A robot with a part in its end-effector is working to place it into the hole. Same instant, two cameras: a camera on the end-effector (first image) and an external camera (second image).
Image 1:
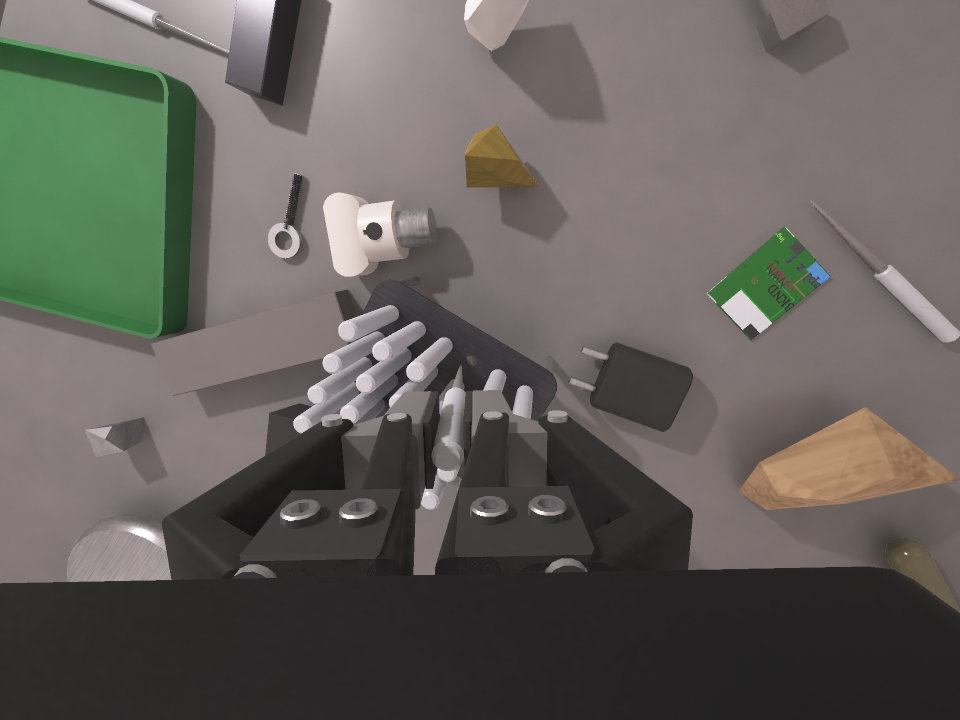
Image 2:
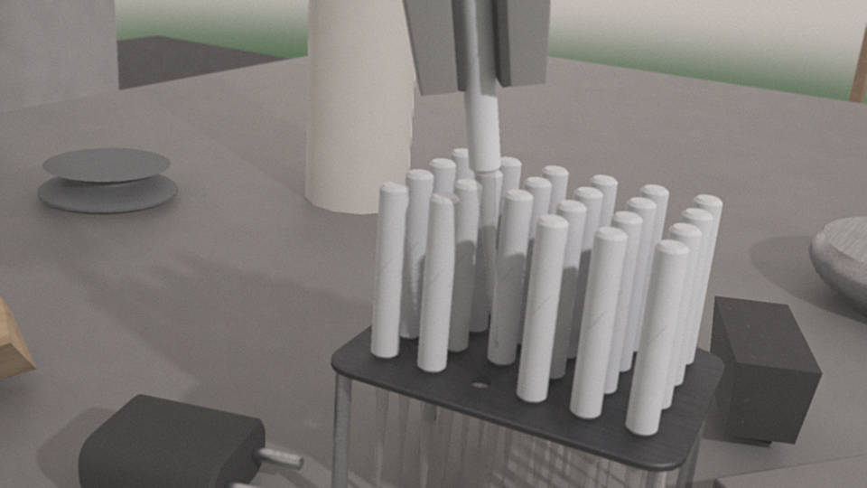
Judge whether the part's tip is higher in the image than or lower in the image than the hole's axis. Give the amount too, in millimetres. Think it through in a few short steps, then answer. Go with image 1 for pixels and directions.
Tip at [460, 366], hole at [471, 360]
Gap along the axis ≈ 11.0 mm
Pushed straight in, it lands at [464, 360]
Its miss has a component of 0.0 px up in the image
Scale that way ≈ 1.98 px/mm
Offset = 0.0 / 1.98 = 0.0 mm
Answer: 0.0 mm

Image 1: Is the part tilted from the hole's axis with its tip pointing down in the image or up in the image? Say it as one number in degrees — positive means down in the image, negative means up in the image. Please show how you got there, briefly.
Tip at [460, 366]
50 mm back along its center line: [456, 396]
If it were straight, that would be at [435, 400]
The difference has a component of 4.6 px up in the image
At about 2.63 px/mm, that's 4.6 / 2.63 = 1.7 mm
Its tail end leans asin(1.7 / 50) = 2° that way, so its tip points down in the image
Answer: 2
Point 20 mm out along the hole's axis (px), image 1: [464, 371]
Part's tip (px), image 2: [496, 347]
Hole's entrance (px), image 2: [480, 382]
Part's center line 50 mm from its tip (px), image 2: [485, 174]
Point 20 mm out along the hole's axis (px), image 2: [486, 316]
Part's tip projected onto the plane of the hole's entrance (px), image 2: [492, 382]
